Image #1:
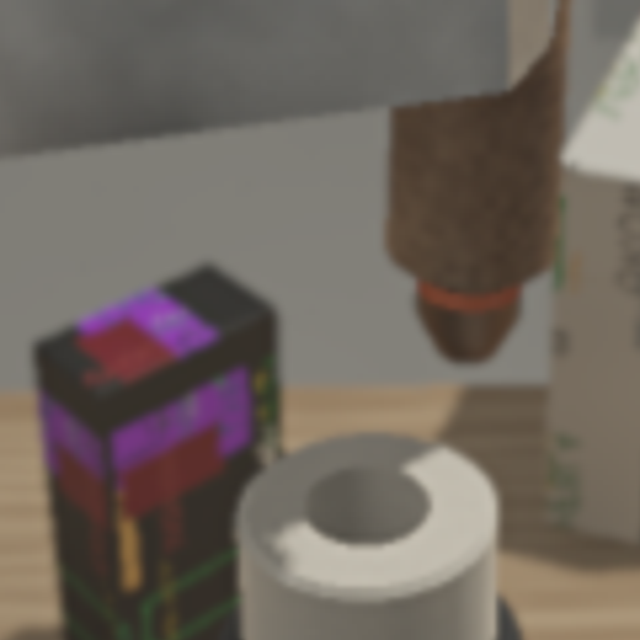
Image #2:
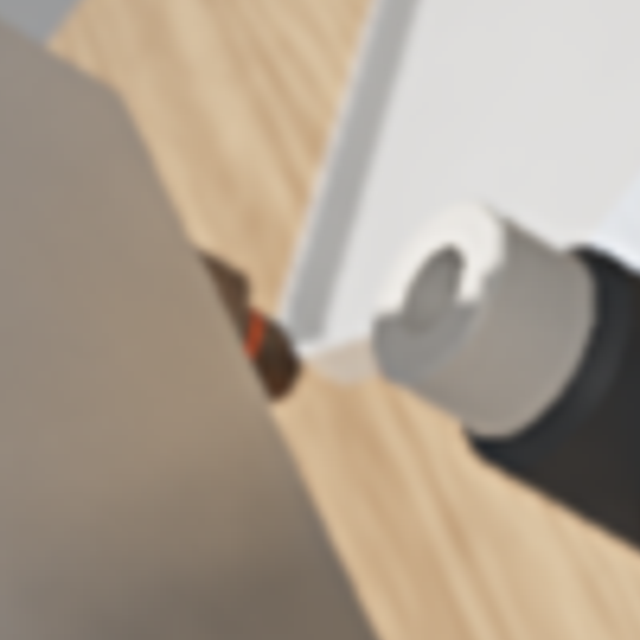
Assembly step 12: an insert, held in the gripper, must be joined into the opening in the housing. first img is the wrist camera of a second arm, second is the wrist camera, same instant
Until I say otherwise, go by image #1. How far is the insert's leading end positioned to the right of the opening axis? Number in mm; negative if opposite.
5
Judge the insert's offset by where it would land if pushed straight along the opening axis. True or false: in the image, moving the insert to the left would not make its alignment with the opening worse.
True
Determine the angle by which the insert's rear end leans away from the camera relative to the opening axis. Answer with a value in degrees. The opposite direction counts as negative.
1
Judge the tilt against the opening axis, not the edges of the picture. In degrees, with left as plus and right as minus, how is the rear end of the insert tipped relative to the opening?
-2°
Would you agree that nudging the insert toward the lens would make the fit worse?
No
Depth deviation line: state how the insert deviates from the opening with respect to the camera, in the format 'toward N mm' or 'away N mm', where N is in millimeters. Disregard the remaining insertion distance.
away 12 mm
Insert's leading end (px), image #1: (466, 348)
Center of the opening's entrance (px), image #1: (367, 505)
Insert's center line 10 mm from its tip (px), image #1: (474, 184)
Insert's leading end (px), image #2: (288, 378)
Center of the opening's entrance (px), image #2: (432, 289)
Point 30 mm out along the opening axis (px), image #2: (34, 52)
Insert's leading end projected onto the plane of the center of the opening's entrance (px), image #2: (302, 386)
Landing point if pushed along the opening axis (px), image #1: (466, 366)
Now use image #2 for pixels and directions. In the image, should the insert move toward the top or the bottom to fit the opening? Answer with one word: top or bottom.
top
